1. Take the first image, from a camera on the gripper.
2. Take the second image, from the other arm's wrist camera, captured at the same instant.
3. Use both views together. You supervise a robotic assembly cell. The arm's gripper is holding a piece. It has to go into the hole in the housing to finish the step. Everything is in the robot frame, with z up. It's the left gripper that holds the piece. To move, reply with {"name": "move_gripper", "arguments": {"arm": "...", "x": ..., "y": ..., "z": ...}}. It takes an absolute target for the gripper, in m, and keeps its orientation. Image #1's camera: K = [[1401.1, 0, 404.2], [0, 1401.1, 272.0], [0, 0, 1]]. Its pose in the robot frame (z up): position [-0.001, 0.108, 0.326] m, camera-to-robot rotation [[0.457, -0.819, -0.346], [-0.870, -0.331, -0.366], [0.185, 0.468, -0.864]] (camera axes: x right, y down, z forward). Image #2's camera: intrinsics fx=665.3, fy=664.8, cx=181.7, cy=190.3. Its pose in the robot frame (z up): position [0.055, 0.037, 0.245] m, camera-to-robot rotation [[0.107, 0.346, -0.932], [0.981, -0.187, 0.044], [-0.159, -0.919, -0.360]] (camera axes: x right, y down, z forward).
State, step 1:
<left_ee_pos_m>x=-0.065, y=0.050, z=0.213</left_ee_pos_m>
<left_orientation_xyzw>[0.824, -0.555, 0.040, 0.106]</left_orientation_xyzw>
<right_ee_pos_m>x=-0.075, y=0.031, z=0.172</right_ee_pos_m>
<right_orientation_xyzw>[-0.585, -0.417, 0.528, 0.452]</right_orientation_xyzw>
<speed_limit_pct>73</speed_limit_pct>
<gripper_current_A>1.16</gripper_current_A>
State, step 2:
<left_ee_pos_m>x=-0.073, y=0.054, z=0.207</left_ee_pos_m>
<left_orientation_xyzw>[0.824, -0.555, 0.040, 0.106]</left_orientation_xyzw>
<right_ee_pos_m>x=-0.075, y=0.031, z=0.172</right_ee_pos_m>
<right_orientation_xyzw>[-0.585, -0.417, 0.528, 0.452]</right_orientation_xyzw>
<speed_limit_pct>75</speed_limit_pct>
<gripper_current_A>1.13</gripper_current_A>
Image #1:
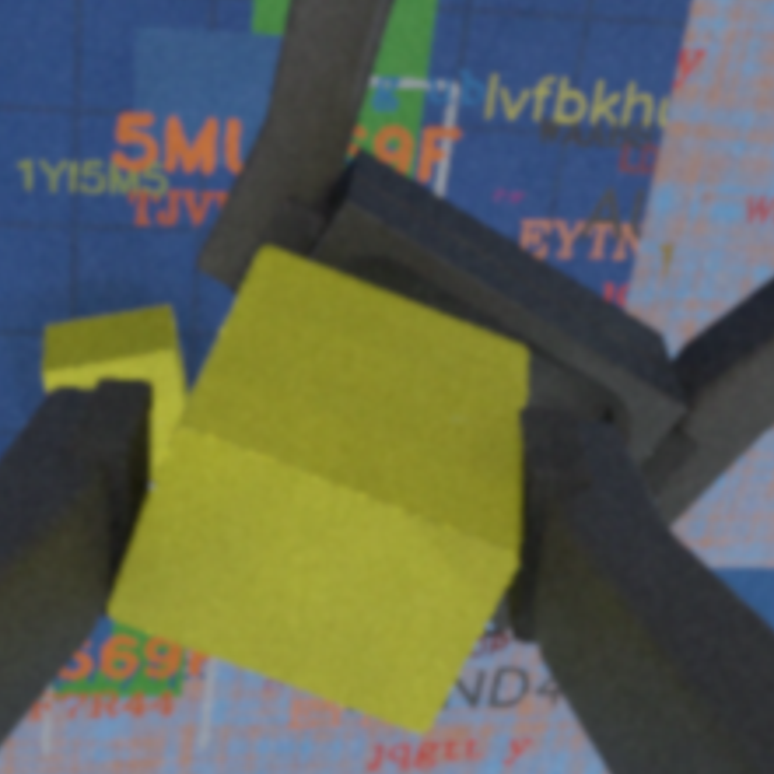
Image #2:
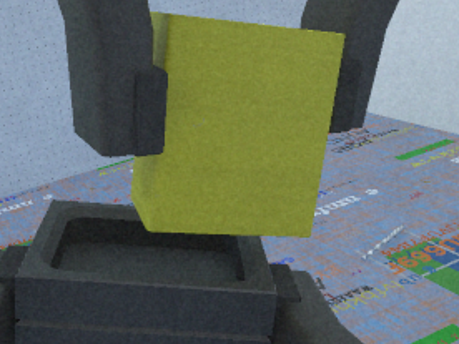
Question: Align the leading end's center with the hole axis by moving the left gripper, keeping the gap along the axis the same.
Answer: {"name": "move_gripper", "arguments": {"arm": "left", "x": -0.080, "y": 0.042, "z": 0.210}}
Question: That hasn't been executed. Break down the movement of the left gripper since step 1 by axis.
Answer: x=-0.008, y=0.004, z=-0.006
